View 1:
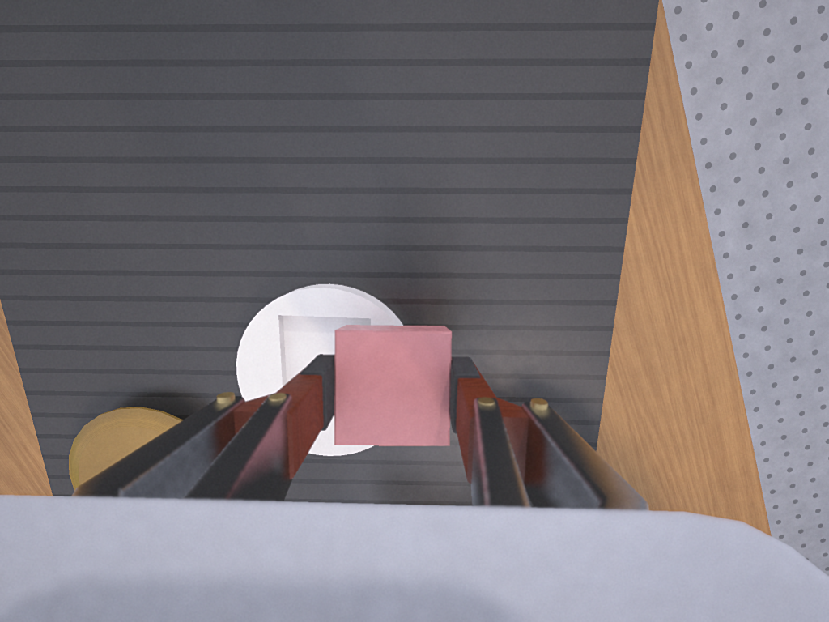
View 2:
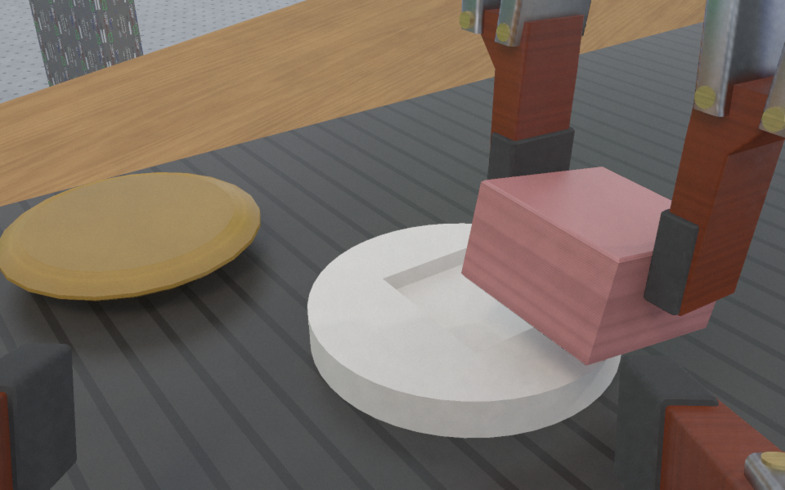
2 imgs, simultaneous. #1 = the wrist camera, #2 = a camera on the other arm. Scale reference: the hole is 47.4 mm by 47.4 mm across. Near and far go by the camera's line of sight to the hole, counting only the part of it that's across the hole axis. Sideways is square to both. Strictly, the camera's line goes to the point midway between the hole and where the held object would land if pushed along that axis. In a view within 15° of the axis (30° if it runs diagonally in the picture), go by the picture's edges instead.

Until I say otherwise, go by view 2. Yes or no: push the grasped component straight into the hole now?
No. Tilt the grasped component's back end 9° left and 6° toward the camera, pivoting on its leading end. Move the grasped component 26.8 mm left and 26.6 mm away from the camera. Then guide it straight in.

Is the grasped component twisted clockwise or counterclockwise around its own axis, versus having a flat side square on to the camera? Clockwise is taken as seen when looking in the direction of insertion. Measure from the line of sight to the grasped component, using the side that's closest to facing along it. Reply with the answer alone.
clockwise
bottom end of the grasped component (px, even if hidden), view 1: [395, 373]
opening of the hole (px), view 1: [325, 360]
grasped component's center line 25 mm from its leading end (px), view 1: [393, 386]
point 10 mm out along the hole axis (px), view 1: [320, 367]
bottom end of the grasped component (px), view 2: [581, 302]
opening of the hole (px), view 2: [487, 288]
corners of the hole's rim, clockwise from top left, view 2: [382, 278], [497, 236], [598, 298], [475, 353]
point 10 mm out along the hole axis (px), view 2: [488, 260]
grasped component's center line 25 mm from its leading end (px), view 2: [605, 218]
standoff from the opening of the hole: 15.2 mm
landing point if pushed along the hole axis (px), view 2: [575, 347]
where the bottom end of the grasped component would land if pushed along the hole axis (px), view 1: [397, 362]

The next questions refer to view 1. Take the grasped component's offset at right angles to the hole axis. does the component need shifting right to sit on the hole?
no

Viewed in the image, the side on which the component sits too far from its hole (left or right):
Right
